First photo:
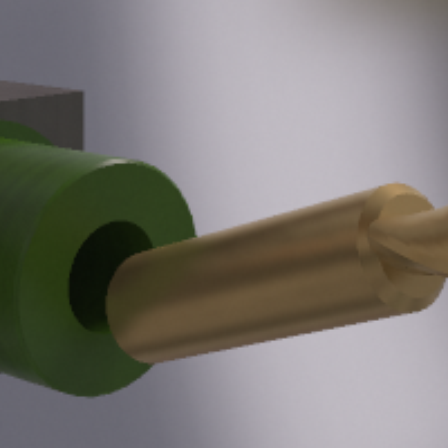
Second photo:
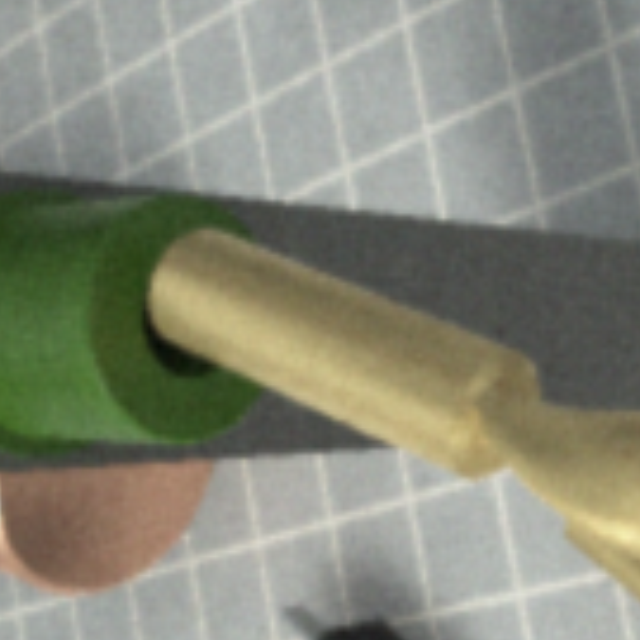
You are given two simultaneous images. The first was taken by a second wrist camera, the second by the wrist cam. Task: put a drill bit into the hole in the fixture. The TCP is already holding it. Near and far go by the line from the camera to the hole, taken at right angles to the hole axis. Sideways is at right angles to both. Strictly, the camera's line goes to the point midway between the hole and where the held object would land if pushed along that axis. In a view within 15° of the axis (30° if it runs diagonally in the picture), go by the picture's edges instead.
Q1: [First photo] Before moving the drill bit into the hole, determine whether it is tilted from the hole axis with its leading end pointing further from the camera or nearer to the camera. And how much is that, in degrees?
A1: 10° further
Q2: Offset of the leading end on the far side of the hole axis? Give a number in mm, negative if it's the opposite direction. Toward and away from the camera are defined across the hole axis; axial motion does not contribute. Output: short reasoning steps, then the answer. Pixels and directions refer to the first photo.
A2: The first photo: leading end at (145, 308), hole at (113, 277)
The second photo: leading end at (189, 283), hole at (190, 318)
Let g be the gap along the axis, d the offset away from the first photo's camera, and s the offset downward in the first photo
s ≈ 2.2 mm
In the first photo it looks 4.0 mm out along the axis: 0.66 g + 0.75 d - 0.01 s = 4.0
In the second photo it looks 0.1 mm out along the axis: 0.64 g - 0.7 d + 0.32 s = 0.1
Solving: g = 2.5 mm, d = 3.2 mm
=> 3.2
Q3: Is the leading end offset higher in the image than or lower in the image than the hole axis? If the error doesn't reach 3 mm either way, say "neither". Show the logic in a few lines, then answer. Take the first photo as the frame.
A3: Leading end at (145, 308), hole at (113, 277)
Gap along the axis ≈ 2.5 mm
Pushed straight in, it lands at (129, 304)
Its miss has a component of 22.5 px toward the bottom of the picture
Scale that way ≈ 10.17 px/mm
Offset = 22.5 / 10.17 = 2.2 mm
=> neither
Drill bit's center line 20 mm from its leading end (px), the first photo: (272, 278)
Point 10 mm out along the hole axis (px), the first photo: (179, 293)
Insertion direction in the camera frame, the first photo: [-0.78, 0.00, 0.62]
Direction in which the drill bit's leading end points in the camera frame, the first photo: [-0.71, 0.31, 0.63]
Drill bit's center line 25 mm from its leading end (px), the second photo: (381, 367)
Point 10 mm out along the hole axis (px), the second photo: (260, 317)
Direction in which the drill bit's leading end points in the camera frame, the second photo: [-0.79, -0.31, 0.53]
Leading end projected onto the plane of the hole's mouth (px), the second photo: (172, 284)
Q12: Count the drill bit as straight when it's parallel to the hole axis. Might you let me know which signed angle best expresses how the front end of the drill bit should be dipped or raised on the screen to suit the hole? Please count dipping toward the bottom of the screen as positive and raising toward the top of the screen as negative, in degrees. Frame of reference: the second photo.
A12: +18°
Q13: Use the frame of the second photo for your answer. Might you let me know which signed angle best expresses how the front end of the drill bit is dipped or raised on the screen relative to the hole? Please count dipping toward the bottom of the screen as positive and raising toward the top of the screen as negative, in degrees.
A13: -18°
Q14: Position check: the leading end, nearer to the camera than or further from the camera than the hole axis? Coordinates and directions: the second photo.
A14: Nearer
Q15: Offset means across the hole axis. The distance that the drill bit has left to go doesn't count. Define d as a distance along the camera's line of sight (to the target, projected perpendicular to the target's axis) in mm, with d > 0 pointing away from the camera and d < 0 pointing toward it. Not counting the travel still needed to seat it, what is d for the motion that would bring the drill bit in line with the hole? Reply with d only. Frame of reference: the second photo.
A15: 1.9
